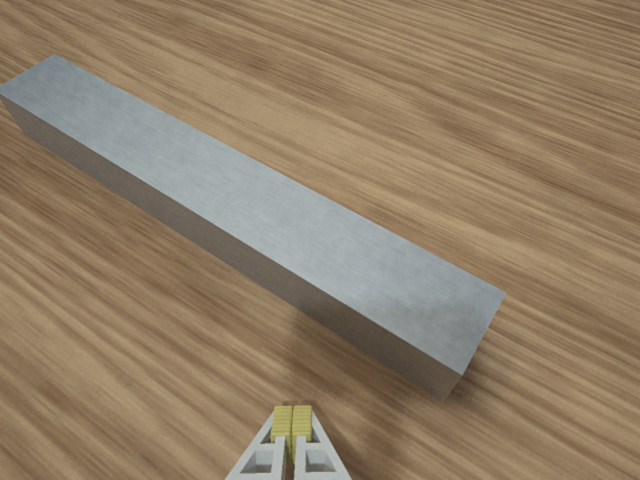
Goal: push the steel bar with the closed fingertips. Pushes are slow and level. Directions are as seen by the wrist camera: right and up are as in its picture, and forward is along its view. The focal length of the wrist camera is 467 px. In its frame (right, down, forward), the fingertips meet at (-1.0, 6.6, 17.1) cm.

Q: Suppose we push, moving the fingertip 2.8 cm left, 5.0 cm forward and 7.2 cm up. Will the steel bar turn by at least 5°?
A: Yes

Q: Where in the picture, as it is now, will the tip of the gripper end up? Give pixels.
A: (240, 228)

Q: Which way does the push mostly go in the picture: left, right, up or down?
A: up

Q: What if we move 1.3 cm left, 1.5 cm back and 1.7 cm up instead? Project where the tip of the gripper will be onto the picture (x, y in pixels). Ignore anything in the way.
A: (252, 387)

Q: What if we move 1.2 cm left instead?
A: (259, 419)

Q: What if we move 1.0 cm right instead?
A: (322, 420)
